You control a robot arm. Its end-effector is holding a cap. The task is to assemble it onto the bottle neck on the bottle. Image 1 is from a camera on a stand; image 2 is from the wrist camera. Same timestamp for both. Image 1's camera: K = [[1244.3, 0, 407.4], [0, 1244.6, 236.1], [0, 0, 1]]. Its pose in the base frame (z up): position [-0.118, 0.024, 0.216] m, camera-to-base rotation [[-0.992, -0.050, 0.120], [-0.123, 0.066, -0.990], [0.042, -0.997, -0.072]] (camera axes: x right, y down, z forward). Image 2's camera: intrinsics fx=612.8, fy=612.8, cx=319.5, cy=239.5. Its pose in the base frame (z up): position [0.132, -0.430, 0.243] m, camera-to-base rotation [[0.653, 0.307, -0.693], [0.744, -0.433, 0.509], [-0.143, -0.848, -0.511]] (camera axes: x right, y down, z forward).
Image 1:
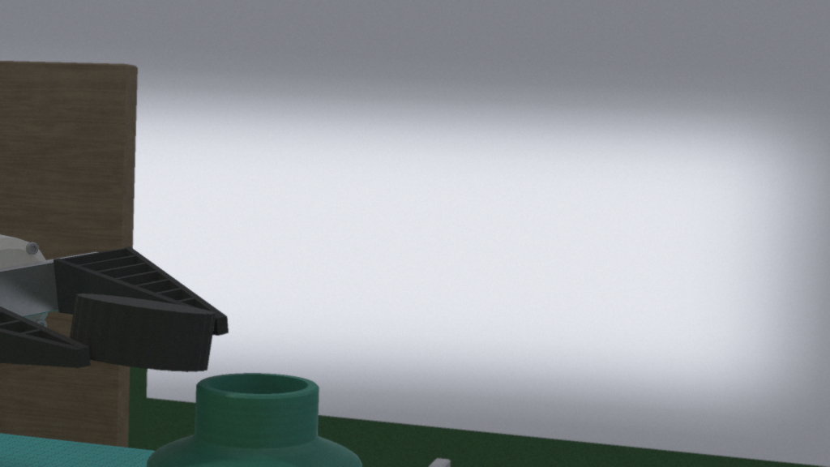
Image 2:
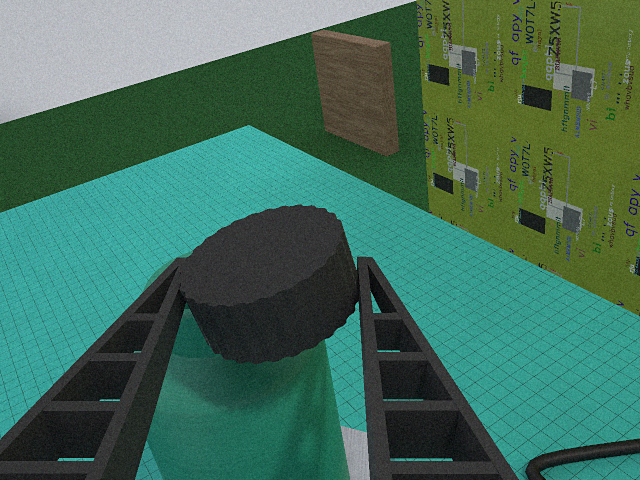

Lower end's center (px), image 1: (138, 360)
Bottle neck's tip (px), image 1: (258, 383)
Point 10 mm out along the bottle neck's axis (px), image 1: (259, 353)
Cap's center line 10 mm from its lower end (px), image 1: (143, 329)
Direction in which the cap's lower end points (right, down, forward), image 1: [-0.15, 0.99, -0.02]
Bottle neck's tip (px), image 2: (203, 277)
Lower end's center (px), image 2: (282, 305)
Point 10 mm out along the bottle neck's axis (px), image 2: (195, 251)
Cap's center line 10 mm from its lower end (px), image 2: (270, 276)
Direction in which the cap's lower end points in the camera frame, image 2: [0.28, 0.82, 0.50]
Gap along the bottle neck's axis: 0.0057 m
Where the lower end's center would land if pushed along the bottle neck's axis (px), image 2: (285, 321)
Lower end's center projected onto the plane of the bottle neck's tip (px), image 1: (137, 377)
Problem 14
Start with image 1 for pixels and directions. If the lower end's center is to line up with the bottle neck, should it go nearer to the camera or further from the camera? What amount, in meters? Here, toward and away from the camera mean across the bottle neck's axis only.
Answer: 0.0081 m nearer
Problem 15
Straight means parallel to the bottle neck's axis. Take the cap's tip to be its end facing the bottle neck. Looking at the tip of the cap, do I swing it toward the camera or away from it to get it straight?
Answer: Away
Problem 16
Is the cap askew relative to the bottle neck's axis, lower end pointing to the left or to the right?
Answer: Left
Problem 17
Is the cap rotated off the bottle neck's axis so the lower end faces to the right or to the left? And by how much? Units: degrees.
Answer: 7° left
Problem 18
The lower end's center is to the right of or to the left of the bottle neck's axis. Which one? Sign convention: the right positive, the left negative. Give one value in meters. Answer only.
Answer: -0.0383
